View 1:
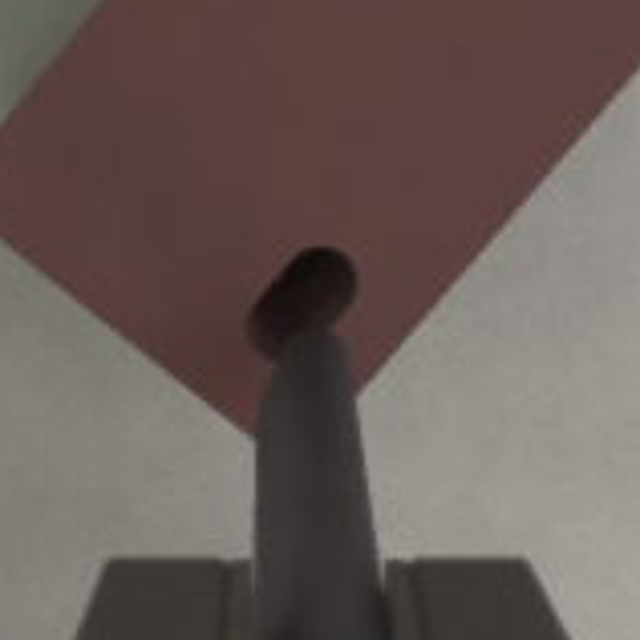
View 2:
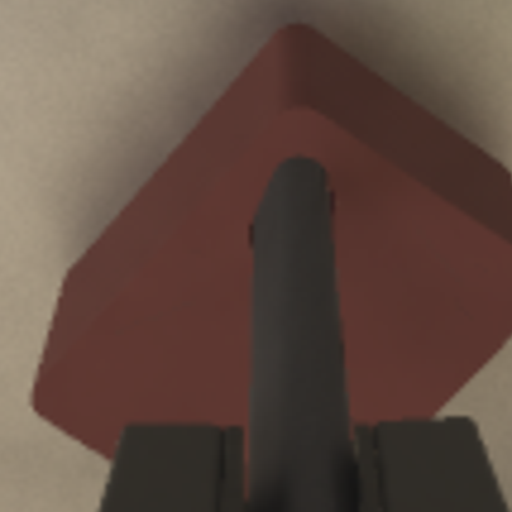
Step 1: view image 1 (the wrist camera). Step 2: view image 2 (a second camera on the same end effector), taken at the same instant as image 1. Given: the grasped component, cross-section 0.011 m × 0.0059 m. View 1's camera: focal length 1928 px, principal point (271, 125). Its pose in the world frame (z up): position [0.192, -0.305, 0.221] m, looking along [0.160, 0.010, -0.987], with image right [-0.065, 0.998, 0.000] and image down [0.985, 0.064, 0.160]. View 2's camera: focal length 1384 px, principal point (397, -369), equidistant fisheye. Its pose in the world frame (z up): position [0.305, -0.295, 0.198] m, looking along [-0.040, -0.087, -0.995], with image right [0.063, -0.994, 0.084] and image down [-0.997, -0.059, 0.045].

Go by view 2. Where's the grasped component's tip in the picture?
(290, 201)
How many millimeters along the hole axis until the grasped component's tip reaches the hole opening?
7 mm
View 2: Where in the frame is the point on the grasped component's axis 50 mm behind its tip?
(301, 490)
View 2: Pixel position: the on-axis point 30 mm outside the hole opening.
(296, 362)
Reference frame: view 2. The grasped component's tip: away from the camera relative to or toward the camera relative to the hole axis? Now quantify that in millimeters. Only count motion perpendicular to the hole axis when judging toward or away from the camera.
Toward, 6 mm
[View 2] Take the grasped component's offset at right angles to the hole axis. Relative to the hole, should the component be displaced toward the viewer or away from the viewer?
Away from the viewer
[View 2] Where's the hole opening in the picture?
(292, 219)
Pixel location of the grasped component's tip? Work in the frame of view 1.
(303, 388)
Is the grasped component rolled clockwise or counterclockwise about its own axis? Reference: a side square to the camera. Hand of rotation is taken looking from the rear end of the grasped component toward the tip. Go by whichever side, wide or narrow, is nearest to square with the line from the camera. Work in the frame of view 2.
Clockwise
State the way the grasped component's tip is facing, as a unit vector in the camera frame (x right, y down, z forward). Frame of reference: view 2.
[-0.08, -0.04, 1.00]
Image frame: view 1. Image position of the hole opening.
(301, 305)
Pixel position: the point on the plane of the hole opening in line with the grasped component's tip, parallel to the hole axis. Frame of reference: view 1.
(302, 366)
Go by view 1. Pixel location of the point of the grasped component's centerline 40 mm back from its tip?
(313, 574)
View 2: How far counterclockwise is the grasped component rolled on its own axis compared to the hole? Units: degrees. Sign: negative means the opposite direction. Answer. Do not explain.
16.5
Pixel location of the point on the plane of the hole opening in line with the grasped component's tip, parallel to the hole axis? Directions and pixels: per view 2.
(290, 175)
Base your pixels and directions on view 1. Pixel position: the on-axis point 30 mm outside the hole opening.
(307, 411)
